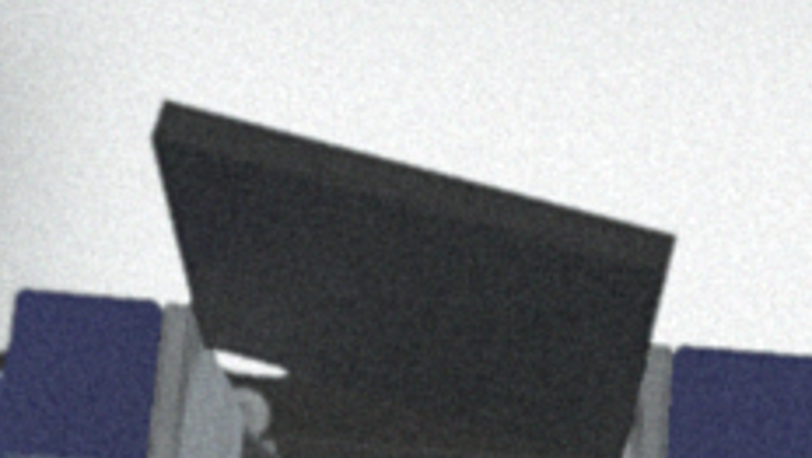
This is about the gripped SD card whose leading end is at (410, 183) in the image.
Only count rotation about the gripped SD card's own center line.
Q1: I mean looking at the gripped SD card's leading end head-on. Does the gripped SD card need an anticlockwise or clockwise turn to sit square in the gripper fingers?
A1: Anticlockwise
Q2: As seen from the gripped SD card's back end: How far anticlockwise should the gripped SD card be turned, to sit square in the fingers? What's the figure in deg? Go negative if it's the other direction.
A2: -11
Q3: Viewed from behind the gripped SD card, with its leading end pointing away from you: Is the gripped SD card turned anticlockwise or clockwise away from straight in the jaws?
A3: Anticlockwise
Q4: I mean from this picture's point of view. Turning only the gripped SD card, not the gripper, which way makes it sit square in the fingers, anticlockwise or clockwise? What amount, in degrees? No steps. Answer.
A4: Anticlockwise, 11°
